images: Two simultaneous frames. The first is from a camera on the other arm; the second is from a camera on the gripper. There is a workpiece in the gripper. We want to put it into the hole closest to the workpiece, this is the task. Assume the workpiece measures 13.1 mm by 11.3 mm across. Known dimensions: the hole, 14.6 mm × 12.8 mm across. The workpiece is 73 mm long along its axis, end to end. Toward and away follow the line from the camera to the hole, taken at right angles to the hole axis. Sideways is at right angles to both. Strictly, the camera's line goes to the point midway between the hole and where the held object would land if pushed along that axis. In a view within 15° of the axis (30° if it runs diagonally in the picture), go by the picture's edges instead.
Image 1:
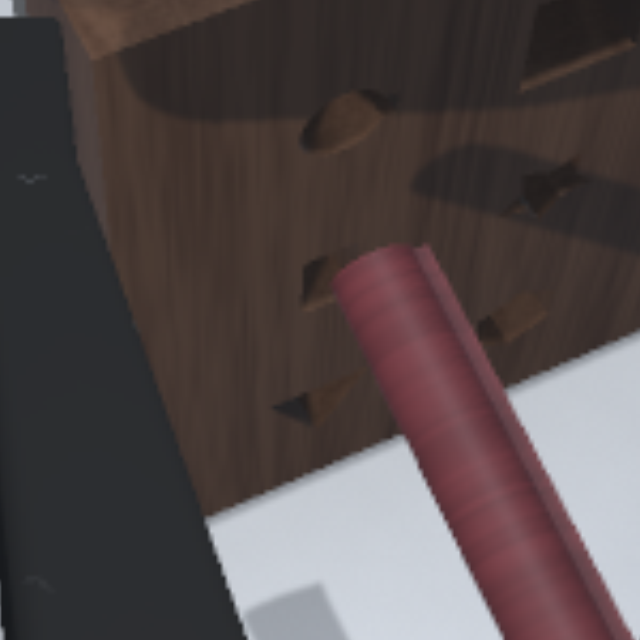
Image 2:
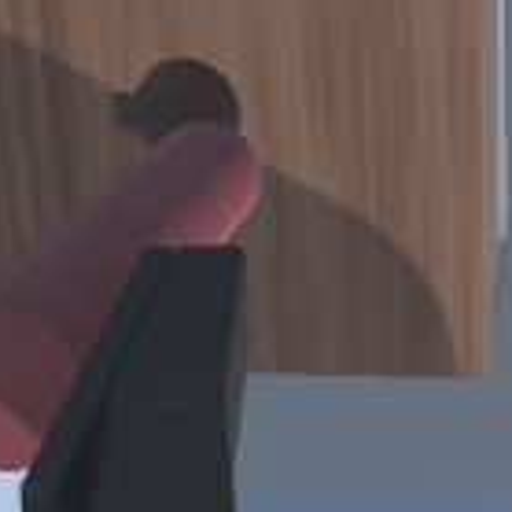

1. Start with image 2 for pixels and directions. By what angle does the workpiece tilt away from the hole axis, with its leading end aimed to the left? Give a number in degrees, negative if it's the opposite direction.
2.3

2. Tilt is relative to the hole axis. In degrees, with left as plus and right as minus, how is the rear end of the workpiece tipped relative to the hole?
-2.3°

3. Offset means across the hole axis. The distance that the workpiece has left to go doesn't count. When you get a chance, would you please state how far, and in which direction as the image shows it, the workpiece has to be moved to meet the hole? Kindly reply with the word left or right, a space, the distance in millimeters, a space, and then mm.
left 7.1 mm

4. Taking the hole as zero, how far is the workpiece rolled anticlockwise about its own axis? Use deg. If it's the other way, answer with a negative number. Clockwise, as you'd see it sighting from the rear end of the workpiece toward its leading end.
-1.4

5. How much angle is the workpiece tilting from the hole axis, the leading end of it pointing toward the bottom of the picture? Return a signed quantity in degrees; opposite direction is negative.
7.5

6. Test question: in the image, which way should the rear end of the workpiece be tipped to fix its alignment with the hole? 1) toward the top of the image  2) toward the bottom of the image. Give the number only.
2
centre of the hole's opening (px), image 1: [342, 123]
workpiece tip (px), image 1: [372, 268]
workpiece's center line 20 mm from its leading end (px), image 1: [443, 410]
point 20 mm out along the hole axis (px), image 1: [416, 239]
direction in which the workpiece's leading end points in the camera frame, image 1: [-0.37, -0.82, 0.44]
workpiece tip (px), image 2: [206, 175]
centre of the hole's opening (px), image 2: [185, 112]
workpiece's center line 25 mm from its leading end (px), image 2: [155, 229]
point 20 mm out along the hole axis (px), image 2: [142, 167]
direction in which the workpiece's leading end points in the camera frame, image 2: [0.03, -0.29, 0.96]
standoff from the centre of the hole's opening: 21.5 mm
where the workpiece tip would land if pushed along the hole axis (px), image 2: [247, 115]
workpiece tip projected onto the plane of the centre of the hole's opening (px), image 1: [294, 141]
